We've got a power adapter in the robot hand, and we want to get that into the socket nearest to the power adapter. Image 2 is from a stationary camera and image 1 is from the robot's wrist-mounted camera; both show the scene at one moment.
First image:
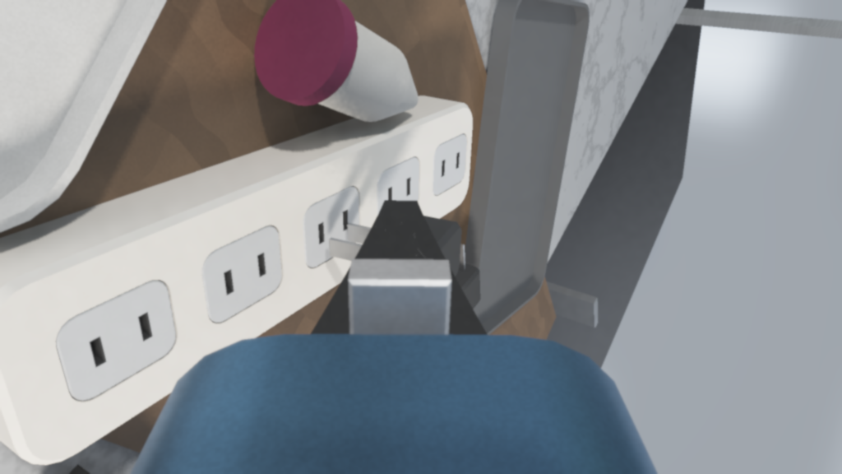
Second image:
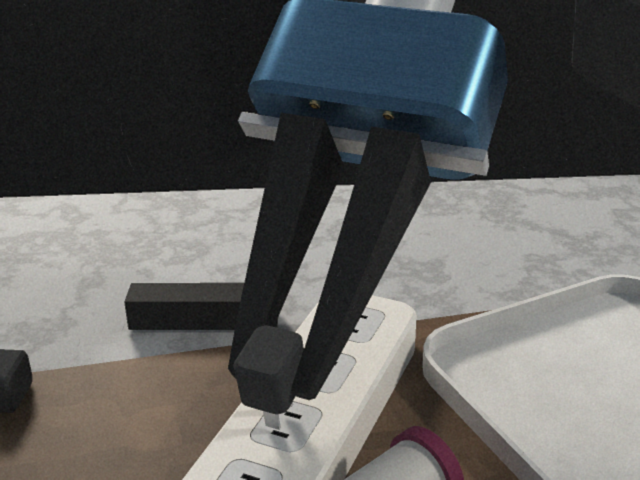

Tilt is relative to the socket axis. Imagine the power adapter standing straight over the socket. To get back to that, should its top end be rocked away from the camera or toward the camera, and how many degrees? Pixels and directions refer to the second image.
Away from the camera, 9 degrees.
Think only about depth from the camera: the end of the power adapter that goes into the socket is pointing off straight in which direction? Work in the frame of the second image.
Away from the camera
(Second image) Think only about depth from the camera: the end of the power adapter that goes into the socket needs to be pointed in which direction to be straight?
Toward the camera
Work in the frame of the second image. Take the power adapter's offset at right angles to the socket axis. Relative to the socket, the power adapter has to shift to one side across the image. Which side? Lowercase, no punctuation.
right
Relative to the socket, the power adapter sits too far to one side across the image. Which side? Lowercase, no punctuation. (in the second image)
left
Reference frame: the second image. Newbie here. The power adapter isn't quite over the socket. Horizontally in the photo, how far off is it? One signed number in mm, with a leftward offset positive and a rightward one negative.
+2.8 mm
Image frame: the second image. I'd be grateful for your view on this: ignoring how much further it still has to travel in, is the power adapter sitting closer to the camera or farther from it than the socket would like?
farther
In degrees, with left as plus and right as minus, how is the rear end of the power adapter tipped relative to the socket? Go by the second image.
+5°
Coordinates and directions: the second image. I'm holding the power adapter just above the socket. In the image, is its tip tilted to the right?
Yes
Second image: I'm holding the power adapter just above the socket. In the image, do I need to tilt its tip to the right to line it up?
No
